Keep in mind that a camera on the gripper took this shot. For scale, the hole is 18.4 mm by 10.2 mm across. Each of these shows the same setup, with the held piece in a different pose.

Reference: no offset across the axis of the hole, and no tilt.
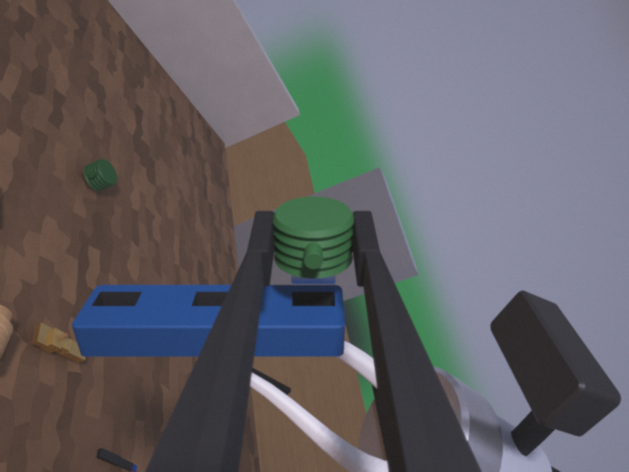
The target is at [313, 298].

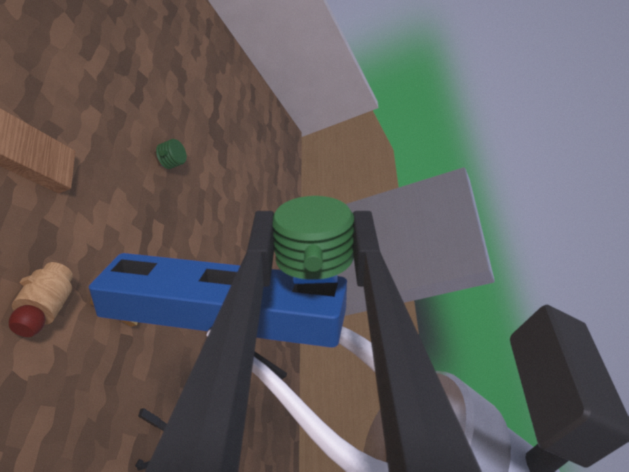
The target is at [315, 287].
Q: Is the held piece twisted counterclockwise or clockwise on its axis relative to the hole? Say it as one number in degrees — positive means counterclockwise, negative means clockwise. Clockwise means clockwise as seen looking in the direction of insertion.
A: 10.7
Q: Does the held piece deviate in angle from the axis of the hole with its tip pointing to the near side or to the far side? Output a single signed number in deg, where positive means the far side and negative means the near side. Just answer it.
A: 1.7
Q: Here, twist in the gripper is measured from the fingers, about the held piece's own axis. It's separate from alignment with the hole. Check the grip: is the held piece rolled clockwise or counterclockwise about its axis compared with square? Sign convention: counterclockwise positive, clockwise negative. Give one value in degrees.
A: 0.0
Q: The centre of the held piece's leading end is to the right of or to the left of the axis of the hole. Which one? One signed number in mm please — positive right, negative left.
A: 0.1
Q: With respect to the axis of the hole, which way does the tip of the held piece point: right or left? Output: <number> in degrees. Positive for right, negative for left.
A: 2.1
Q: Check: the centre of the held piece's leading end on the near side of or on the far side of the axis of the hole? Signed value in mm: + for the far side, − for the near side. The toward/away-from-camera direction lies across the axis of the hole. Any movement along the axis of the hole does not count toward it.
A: -1.7
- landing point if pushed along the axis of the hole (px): [315, 289]

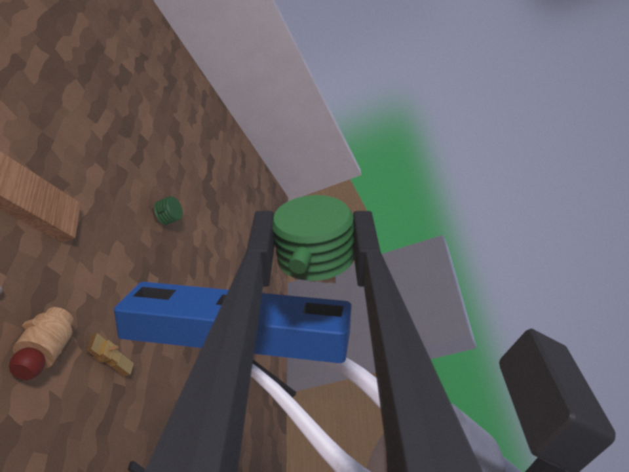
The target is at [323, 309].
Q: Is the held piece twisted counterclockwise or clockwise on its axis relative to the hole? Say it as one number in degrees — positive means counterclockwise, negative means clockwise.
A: -6.7
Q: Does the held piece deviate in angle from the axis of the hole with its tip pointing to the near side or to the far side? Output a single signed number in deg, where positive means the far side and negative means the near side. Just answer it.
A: 12.8
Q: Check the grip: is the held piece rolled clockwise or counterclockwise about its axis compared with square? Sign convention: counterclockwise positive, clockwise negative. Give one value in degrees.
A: -15.1
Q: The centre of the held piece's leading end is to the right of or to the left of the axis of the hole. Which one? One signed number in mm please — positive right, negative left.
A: -2.8
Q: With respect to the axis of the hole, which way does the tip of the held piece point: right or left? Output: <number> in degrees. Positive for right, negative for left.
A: 5.7
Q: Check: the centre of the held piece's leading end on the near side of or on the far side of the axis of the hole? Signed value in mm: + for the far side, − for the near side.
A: -16.7
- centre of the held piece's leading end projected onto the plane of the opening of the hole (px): [316, 328]

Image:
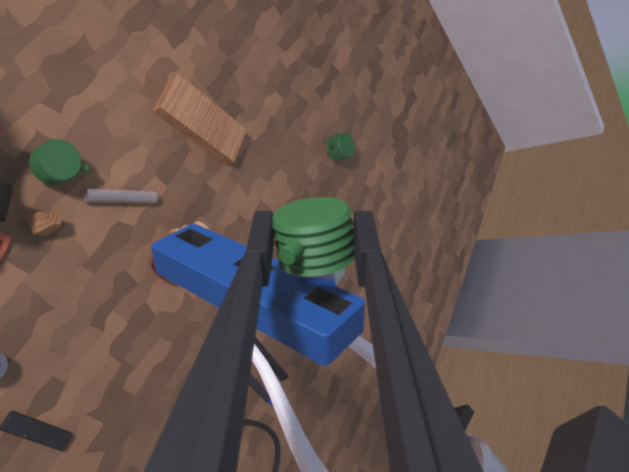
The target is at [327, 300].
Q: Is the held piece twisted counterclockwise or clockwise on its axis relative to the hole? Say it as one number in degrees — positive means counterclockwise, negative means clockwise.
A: 12.6
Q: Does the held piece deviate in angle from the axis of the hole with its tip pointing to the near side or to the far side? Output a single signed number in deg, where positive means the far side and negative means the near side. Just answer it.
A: -5.3
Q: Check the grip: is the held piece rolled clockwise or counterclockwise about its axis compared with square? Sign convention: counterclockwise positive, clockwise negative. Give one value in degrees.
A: -25.9
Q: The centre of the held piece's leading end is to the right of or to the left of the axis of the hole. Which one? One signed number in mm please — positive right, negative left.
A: -2.9
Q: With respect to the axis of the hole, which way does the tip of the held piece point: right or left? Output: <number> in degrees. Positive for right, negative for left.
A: 7.8
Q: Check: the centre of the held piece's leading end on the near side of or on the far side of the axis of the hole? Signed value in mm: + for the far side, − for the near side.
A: 4.1
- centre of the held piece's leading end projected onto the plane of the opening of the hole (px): [320, 294]

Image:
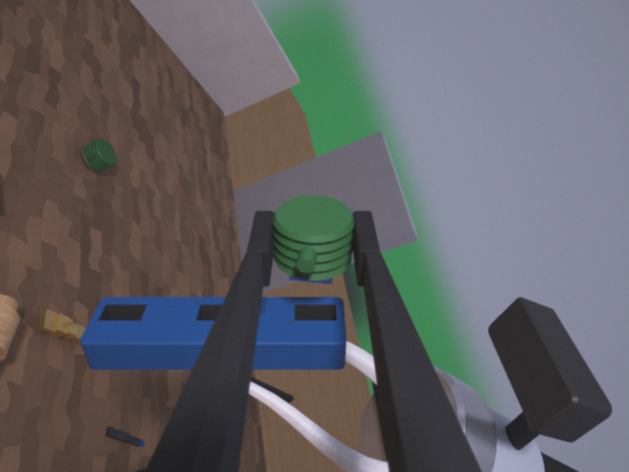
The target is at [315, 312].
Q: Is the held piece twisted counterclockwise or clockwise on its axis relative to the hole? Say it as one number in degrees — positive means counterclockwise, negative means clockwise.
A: -7.4
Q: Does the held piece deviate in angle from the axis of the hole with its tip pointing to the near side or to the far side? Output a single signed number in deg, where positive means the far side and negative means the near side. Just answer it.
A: 0.2
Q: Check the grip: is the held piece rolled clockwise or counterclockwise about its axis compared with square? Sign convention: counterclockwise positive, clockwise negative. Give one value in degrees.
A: -7.4
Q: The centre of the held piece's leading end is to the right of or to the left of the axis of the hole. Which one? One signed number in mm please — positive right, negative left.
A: -1.4
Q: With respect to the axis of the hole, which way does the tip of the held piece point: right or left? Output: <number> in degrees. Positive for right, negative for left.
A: -1.5
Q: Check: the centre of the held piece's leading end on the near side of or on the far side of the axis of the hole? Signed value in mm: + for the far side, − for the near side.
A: 2.9
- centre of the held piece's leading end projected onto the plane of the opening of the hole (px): [312, 307]

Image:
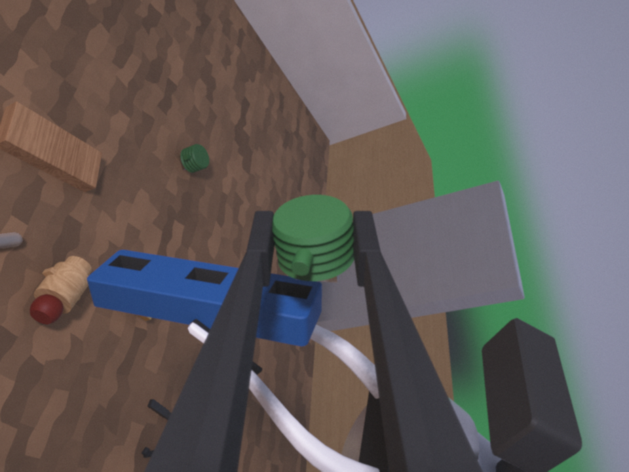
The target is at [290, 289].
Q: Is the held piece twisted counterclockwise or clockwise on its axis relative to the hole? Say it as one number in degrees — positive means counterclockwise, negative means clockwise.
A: 2.7
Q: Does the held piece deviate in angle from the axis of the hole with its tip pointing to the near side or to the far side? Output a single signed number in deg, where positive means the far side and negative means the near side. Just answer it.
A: 7.0
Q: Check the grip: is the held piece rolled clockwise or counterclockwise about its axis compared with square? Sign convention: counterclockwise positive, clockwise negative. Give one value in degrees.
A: -12.5
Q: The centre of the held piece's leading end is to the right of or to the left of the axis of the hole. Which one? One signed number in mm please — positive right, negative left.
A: 12.5
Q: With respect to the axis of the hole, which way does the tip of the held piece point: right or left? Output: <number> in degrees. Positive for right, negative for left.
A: 6.1
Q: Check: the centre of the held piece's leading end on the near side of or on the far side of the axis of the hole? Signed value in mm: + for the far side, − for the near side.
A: -12.1
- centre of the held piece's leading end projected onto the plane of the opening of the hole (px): [318, 305]

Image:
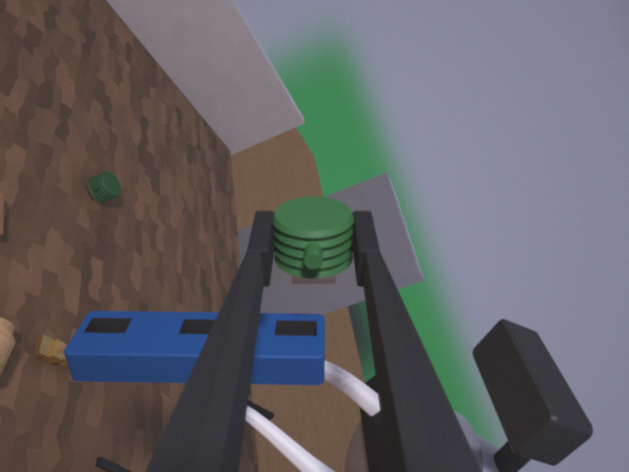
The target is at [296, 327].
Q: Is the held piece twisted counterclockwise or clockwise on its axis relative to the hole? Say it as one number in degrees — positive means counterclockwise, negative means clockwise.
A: 1.2
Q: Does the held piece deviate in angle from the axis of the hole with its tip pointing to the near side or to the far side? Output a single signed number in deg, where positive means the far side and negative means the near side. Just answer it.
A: 0.2
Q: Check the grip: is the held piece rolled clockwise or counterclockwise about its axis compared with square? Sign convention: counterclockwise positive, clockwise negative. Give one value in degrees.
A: 0.0
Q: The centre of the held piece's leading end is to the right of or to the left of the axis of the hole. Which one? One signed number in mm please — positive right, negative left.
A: 7.9
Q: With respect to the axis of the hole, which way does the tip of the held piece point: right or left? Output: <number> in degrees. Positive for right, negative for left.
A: 0.5
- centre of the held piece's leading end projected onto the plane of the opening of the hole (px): [313, 327]

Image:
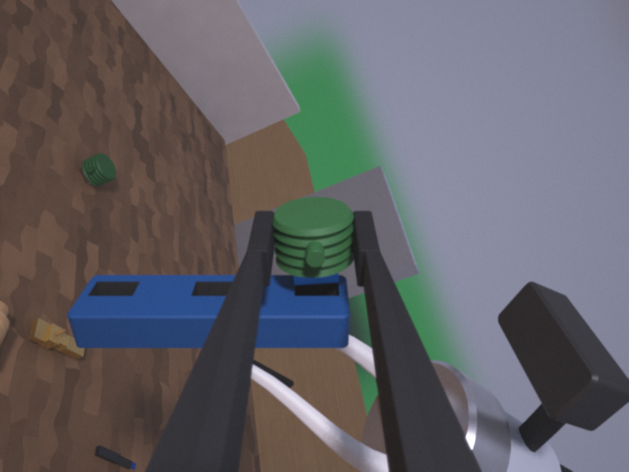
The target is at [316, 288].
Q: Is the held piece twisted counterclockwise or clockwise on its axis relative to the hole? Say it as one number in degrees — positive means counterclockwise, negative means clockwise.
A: 2.1
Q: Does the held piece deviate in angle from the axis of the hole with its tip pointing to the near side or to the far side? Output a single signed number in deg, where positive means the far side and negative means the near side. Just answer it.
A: -1.7
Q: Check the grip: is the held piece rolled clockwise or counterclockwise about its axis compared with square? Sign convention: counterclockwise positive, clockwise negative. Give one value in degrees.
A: 2.0
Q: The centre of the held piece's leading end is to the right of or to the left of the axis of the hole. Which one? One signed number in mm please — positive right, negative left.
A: -0.4
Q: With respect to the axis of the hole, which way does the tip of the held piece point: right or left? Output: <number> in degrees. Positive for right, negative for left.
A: 3.0
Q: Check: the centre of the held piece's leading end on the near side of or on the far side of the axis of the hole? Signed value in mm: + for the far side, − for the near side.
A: 2.7
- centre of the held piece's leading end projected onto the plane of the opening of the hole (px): [316, 284]
